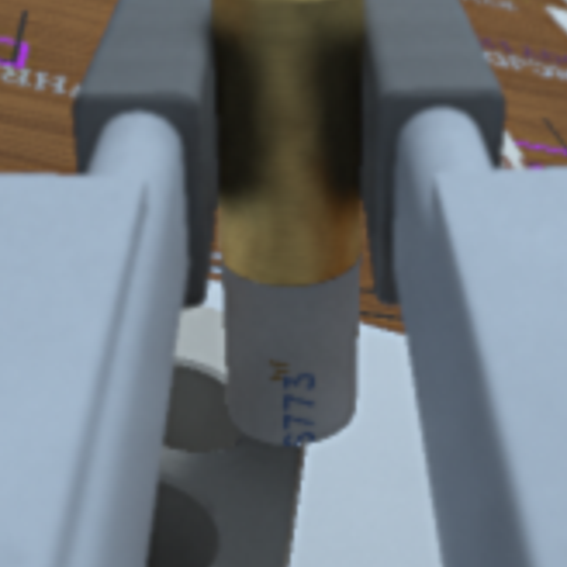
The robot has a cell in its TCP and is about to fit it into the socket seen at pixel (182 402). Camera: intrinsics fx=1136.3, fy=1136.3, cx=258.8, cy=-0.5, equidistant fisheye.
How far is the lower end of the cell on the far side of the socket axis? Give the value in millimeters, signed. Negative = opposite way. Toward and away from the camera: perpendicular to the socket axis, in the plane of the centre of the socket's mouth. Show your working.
Bottom at [292, 407], socket at [182, 402]
Gap along the axis ≈ 4.5 mm
Pushed straight in, it lands at [281, 436]
Its miss has a component of 1.4 px to the near side
Scale that way ≈ 5.41 px/mm
Offset = 1.4 / 5.41 = 0.3 mm
Final answer: -0.3
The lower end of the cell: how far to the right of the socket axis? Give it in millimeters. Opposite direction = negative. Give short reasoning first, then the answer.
Bottom at [292, 407], socket at [182, 402]
Gap along the axis ≈ 4.5 mm
Pushed straight in, it lands at [281, 436]
Its miss has a component of 104.7 px right
Scale that way ≈ 8.85 px/mm
Offset = 104.7 / 8.85 = 11.8 mm
Final answer: 11.8
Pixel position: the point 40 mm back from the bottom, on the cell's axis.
[288, 73]
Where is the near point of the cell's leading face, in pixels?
[281, 447]
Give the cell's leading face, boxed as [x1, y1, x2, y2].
[227, 369, 356, 448]
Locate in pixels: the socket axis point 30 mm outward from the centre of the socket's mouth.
[250, 179]
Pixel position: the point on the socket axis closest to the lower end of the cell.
[191, 372]
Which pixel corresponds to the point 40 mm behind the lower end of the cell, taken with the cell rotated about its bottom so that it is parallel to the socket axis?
[406, 88]
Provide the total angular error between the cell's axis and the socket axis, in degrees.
16°
